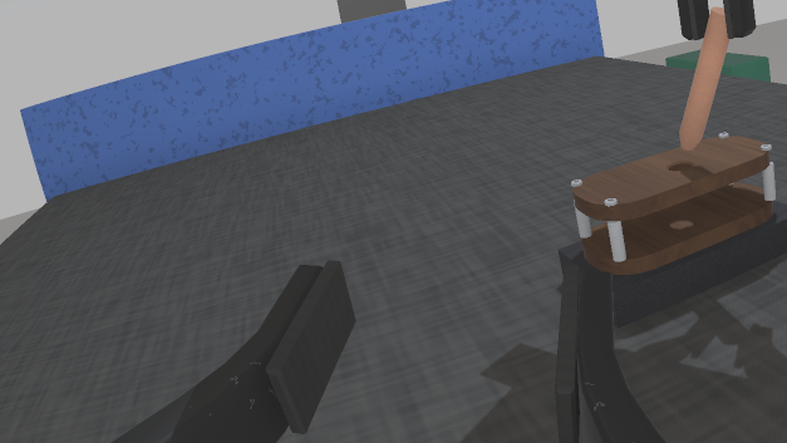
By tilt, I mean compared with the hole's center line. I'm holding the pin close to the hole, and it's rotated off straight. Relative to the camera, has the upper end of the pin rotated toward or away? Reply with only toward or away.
toward
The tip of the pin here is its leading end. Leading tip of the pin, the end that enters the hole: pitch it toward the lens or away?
Toward the lens
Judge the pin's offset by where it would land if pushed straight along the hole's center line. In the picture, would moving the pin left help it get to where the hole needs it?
Yes
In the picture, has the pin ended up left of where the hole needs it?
No
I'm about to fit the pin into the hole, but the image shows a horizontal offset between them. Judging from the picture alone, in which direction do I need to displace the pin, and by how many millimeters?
Left, 3.9 mm.
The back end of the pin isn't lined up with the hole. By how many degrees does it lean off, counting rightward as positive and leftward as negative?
+20°
